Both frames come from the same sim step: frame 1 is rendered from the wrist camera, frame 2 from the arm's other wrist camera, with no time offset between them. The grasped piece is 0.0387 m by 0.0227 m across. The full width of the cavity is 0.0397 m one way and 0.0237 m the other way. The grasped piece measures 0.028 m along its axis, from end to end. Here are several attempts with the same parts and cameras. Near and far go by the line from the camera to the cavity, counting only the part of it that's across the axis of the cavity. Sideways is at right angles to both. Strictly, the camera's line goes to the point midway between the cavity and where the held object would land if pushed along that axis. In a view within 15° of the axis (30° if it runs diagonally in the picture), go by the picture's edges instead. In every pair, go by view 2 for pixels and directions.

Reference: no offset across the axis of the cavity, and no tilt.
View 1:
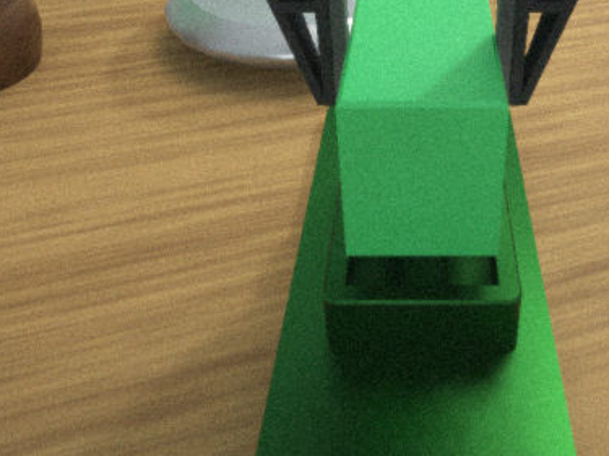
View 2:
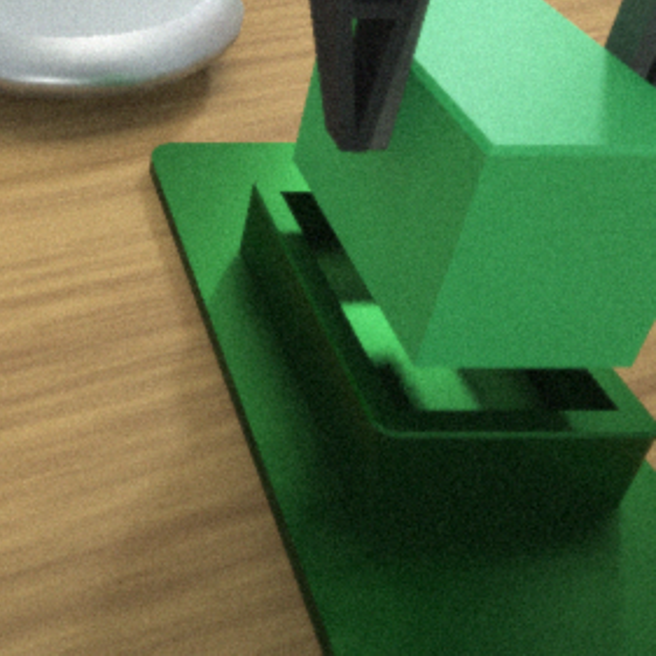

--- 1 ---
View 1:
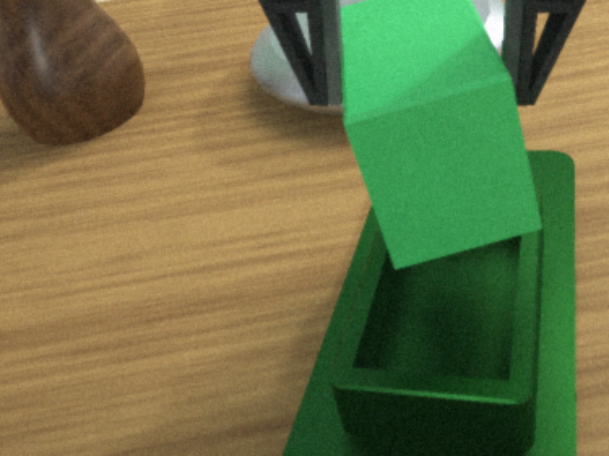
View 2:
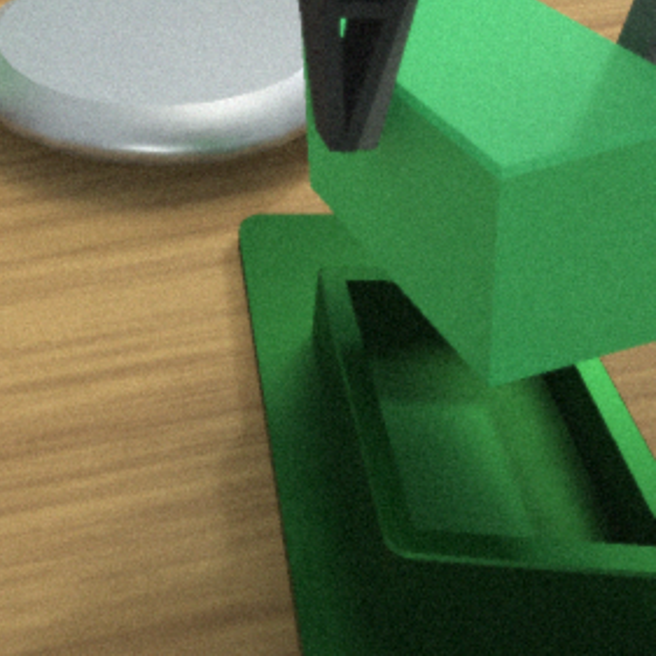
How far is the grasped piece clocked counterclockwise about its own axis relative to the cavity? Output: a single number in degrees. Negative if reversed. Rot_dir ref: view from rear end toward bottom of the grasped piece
18
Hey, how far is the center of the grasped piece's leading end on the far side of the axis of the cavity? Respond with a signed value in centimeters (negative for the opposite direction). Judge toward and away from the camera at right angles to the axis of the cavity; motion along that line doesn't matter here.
0.87
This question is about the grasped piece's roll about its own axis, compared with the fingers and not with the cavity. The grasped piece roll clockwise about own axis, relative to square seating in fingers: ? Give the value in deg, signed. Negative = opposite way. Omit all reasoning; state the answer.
-7
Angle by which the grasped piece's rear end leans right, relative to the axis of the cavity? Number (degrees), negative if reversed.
-6
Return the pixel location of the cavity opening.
(481, 392)
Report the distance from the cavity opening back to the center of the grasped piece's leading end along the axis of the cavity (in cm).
1.37 cm

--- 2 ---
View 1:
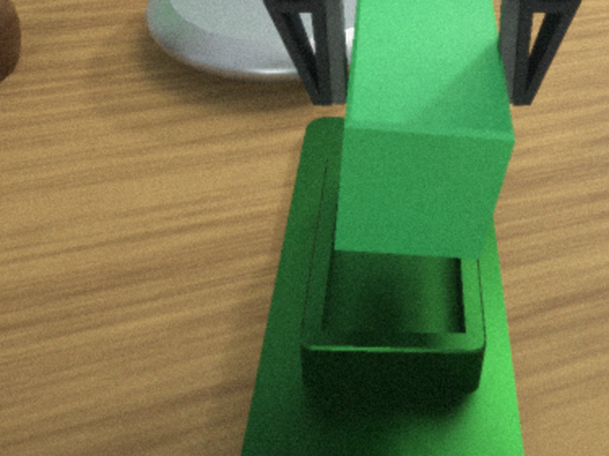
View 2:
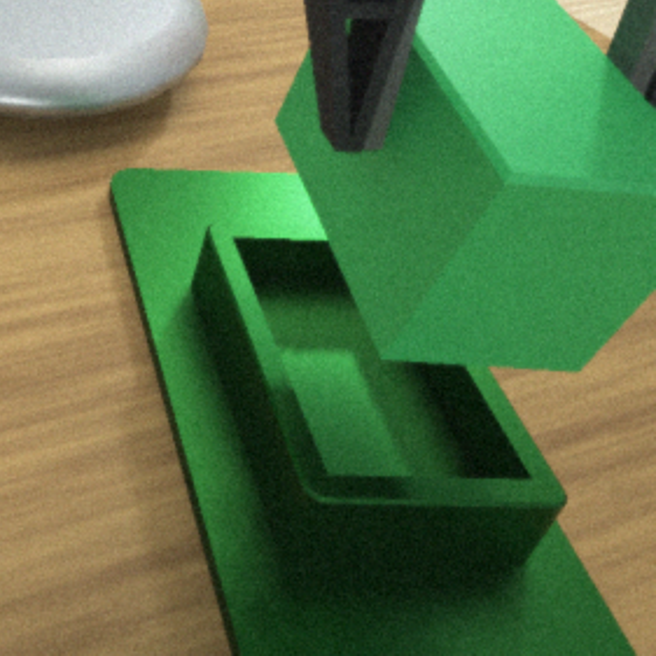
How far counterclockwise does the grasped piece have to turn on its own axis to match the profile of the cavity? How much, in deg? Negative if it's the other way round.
-1
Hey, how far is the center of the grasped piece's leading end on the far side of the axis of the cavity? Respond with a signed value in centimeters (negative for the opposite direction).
0.29
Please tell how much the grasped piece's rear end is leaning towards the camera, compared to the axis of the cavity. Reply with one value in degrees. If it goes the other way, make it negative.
2
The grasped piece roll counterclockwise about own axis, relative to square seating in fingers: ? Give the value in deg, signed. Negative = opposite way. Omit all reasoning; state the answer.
1
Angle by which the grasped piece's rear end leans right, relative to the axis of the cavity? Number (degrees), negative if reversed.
7
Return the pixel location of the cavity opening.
(364, 343)
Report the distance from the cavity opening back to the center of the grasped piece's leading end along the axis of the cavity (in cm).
1.61 cm

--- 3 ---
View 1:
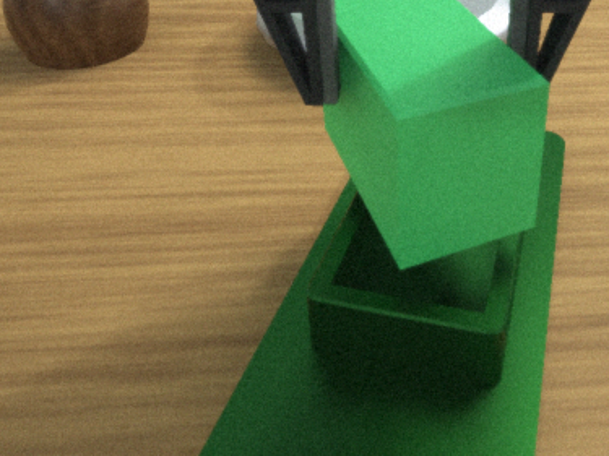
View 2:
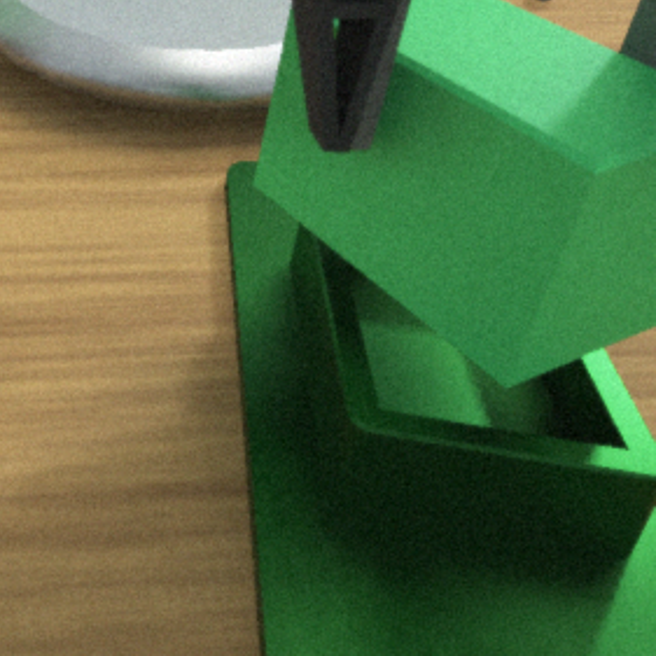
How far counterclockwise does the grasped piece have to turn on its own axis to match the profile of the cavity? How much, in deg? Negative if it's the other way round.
-36
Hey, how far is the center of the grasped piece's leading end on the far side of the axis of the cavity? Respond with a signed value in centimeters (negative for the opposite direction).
0.14
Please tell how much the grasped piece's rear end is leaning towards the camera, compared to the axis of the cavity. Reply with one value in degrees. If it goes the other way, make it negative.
3
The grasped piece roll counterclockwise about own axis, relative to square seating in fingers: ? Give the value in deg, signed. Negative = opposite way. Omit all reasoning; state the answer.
23
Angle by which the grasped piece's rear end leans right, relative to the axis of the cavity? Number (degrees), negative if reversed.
1
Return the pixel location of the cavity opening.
(456, 308)
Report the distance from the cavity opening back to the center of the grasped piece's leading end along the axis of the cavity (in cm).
0.55 cm

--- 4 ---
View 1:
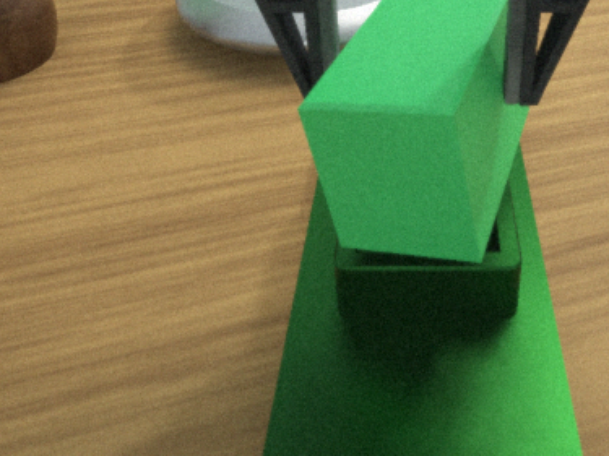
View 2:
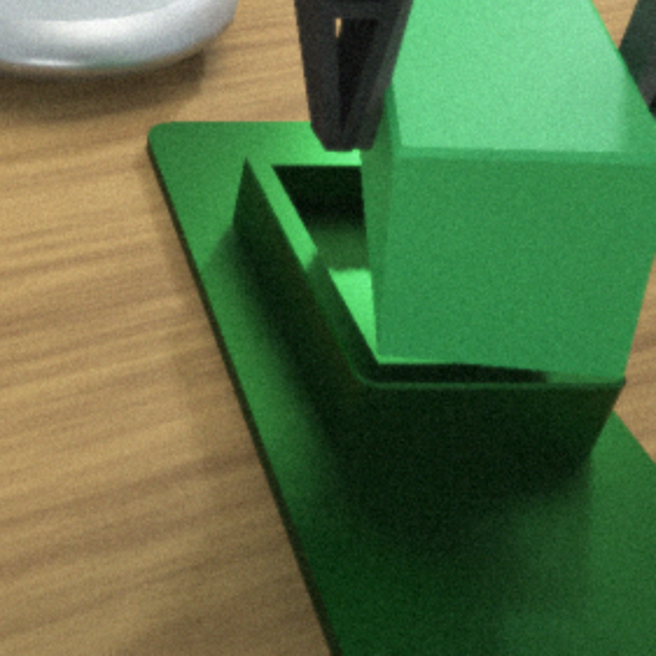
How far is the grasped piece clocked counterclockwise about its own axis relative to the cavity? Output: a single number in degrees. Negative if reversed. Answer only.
-18
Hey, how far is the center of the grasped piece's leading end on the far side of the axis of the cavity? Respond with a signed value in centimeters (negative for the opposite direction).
-0.42
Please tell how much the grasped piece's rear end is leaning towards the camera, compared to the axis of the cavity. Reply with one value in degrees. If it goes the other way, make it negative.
6
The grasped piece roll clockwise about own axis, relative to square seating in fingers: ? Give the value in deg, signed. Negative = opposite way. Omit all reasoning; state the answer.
18
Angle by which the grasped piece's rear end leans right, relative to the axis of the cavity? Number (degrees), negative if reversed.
-8
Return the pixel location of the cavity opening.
(408, 250)
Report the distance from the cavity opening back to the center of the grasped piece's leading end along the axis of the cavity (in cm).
0.55 cm
